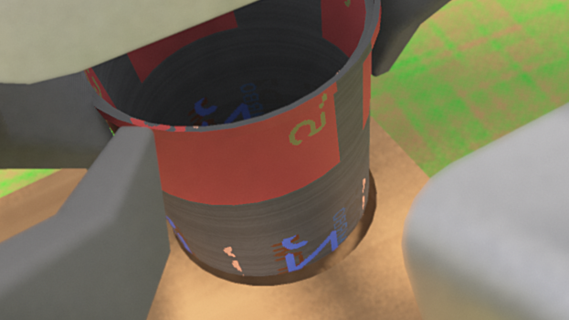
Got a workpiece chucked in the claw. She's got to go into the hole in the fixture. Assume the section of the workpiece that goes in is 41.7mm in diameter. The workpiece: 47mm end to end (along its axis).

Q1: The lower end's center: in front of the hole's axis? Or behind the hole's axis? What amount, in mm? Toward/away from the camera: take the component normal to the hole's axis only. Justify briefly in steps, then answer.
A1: Lower end at [269, 191], hole at [273, 200]
Gap along the axis ≈ 3.2 mm
Pushed straight in, it lands at [271, 201]
Its miss has a component of 1.2 px toward the viewer
Scale that way ≈ 3.61 px/mm
Offset = 1.2 / 3.61 = 0.3 mm
Answer: In front, 0.3 mm

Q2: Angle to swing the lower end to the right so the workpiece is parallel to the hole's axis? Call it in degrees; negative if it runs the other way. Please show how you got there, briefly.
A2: Lower end at [269, 191]
30 mm back along its center line: [240, 88]
If it were straight, that would be at [247, 85]
The difference has a component of 6.8 px to the left
At about 5.56 px/mm, that's 6.8 / 5.56 = 1.2 mm
Its tail end leans asin(1.2 / 30) = 2° that way, so its lower end points to the right
Answer: -2

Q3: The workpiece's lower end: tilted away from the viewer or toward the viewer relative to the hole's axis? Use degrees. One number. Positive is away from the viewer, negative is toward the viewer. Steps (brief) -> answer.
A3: Lower end at [269, 191]
30 mm back along its center line: [240, 88]
If it were straight, that would be at [247, 85]
The difference has a component of 2.0 px toward the viewer
At about 3.78 px/mm, that's 2.0 / 3.78 = 0.5 mm
Its tail end leans asin(0.5 / 30) = 1° that way, so its lower end points away from the viewer
Answer: 1
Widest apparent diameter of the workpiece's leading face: 200 px
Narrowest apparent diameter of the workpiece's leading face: 153 px
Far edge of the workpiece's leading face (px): [254, 121]
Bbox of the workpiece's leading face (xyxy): [170, 118, 367, 275]
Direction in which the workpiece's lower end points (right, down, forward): [0.09, 0.59, 0.81]
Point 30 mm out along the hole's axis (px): [252, 96]
